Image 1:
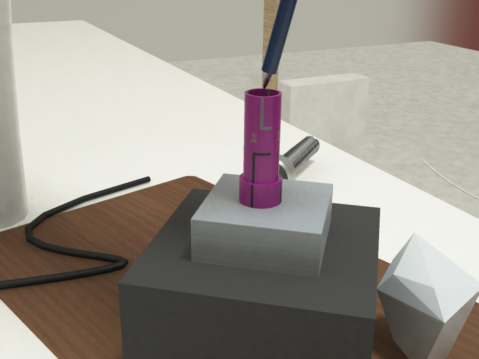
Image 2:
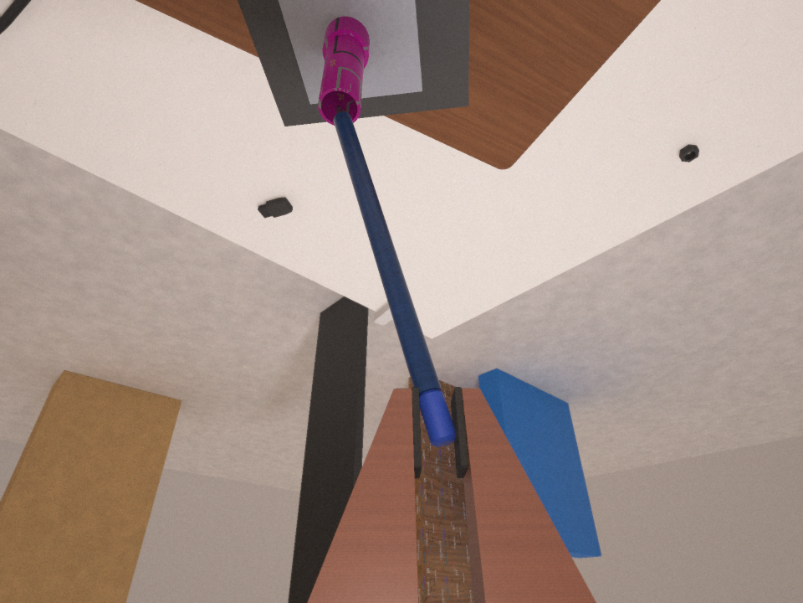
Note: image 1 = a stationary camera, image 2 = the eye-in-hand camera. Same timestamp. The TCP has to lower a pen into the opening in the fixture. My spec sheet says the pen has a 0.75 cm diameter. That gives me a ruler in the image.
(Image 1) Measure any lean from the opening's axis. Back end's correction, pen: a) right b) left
b
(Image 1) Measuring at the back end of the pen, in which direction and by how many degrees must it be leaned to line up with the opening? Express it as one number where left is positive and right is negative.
+13°
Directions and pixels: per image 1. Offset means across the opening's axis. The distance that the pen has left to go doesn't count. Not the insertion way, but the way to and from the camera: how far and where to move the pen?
2 mm closer to the camera
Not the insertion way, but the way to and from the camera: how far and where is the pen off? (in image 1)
2 mm too far from the camera
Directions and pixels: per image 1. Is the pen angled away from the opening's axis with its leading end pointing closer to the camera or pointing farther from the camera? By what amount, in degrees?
farther, 8 deg
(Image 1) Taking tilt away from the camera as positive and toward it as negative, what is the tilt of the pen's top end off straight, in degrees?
-8°
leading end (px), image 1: x=264, y=88
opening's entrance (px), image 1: x=263, y=92
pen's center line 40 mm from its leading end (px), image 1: x=286, y=7
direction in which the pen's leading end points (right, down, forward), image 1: [-0.23, 0.84, 0.50]
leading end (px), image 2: x=338, y=105
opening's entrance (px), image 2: x=339, y=108
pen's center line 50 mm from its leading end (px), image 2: x=365, y=191
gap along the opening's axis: 1 mm
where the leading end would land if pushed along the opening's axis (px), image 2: x=338, y=103
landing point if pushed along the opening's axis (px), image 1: x=263, y=91
